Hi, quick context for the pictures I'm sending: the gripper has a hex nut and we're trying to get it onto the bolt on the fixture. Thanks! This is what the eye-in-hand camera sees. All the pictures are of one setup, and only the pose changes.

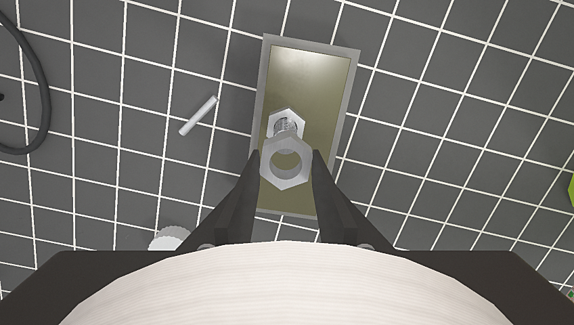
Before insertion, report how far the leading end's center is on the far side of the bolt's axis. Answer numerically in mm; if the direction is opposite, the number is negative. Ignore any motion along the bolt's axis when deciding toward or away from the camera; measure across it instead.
3.1
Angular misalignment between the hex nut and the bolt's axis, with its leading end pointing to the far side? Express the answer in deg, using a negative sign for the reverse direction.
0.0
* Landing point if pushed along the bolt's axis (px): (285, 147)

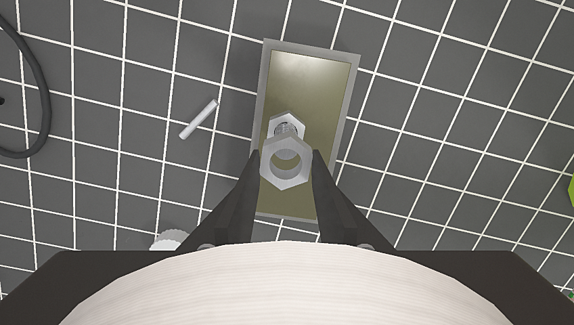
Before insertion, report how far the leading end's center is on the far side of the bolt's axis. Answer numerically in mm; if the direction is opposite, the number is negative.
0.0
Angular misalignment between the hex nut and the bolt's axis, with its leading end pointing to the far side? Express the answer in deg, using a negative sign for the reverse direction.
0.0
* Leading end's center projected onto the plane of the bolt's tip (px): (285, 148)

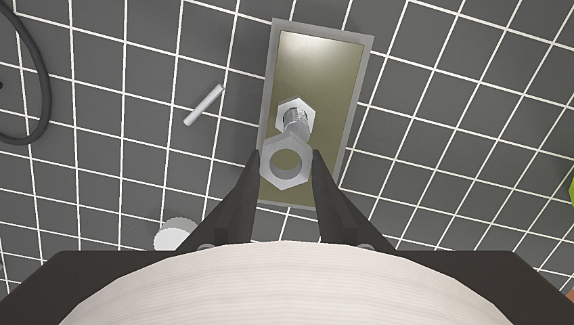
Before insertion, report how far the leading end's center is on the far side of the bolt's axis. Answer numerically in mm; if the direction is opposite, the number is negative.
8.7
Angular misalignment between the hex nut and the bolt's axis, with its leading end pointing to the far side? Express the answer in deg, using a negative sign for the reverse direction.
2.4
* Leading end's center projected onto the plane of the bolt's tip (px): (285, 149)

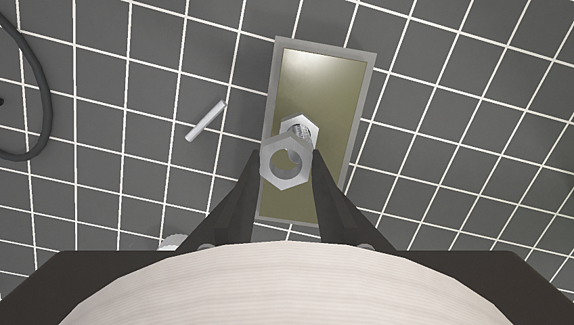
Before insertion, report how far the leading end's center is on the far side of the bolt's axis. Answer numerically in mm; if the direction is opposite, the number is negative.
0.1
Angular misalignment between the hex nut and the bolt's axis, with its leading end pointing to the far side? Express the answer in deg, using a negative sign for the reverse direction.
0.0
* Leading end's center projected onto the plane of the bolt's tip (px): (285, 153)

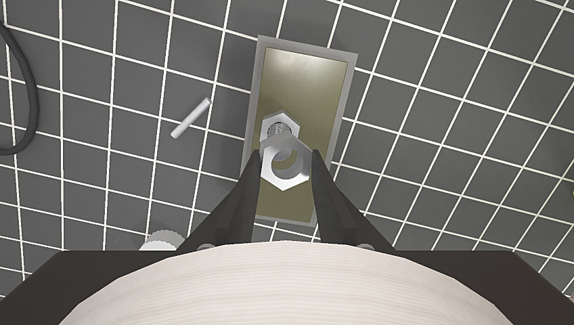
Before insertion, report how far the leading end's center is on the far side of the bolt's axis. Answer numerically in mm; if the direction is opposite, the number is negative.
1.0
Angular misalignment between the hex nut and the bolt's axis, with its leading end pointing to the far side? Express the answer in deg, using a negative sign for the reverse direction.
-0.5
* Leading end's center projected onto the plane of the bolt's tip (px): (282, 150)

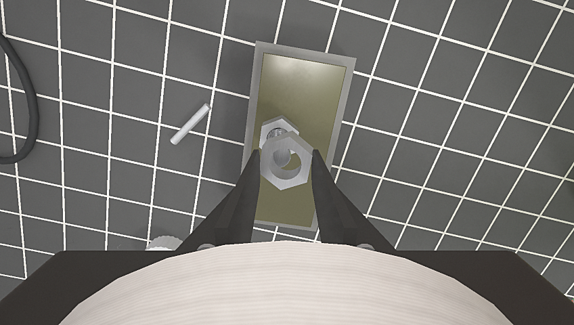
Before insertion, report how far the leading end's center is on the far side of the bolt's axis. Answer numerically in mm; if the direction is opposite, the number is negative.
-2.3
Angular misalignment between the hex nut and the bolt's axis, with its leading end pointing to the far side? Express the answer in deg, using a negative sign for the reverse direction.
0.1
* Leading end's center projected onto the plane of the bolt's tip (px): (288, 152)

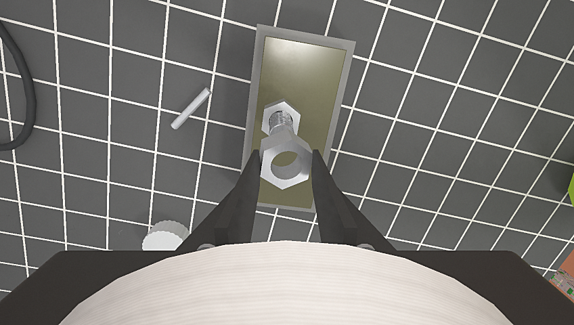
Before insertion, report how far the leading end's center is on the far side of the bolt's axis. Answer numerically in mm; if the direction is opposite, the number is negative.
4.3
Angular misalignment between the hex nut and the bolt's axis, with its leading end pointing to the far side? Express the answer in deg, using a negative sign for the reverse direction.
-8.6
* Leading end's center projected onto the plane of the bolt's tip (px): (282, 143)

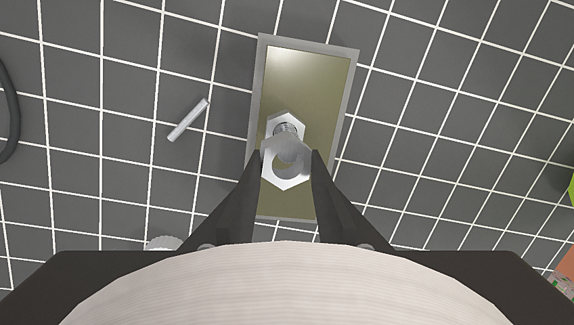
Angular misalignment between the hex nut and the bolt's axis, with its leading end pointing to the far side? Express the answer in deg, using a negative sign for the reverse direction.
-2.3
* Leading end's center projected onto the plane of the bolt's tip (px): (281, 152)
